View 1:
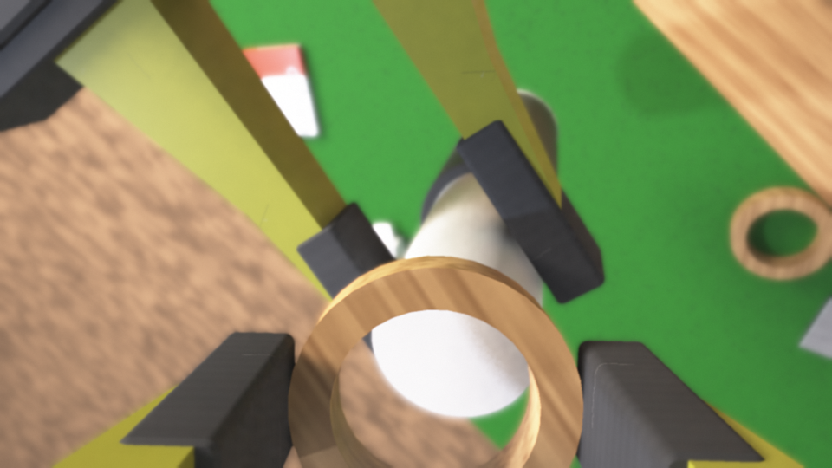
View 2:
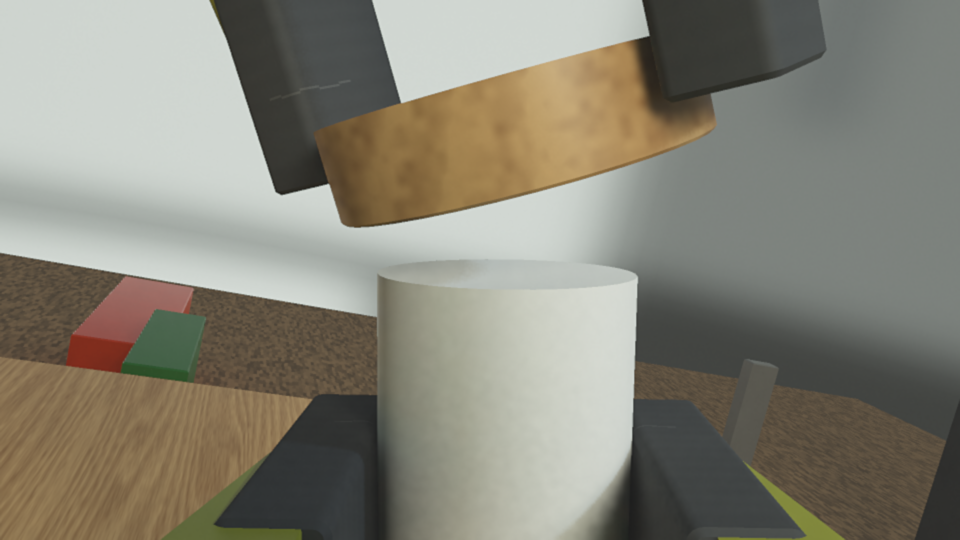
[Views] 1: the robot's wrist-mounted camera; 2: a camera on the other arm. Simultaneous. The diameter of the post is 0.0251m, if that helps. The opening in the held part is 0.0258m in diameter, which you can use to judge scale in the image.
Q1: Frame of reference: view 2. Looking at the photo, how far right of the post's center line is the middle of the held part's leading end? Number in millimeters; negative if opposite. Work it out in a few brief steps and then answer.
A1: Leading end at (524, 173), post at (506, 272)
Gap along the axis ≈ 9.6 mm
Pushed straight on, it lands at (522, 272)
Its miss has a component of 16.4 px right
Scale that way ≈ 10.24 px/mm
Offset = 16.4 / 10.24 = 1.6 mm
Final answer: 1.6

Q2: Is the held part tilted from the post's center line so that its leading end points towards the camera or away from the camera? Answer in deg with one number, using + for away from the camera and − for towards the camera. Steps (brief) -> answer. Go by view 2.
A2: If it were straight, the held part would be seen about 91° from end-on
It's seen about 85° from end-on
Its back end leans 91 - 85 = 6° towards the camera, so its leading end points away from the camera
Final answer: 6

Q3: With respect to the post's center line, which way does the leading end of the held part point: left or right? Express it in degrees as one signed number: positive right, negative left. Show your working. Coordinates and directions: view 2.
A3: Leading end at (524, 173)
10 mm back along its center line: (498, 69)
If it were straight, that would be at (526, 66)
The difference has a component of 28.2 px left
At about 10.61 px/mm, that's 28.2 / 10.61 = 2.7 mm
Its back end leans asin(2.7 / 10) = 16° that way, so its leading end points right
Final answer: 16
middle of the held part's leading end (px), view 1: (434, 386)
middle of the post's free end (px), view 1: (454, 345)
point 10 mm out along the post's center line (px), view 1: (443, 383)
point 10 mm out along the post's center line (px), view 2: (508, 168)
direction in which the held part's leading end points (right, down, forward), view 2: [0.26, 0.95, 0.19]
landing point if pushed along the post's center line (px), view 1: (445, 350)
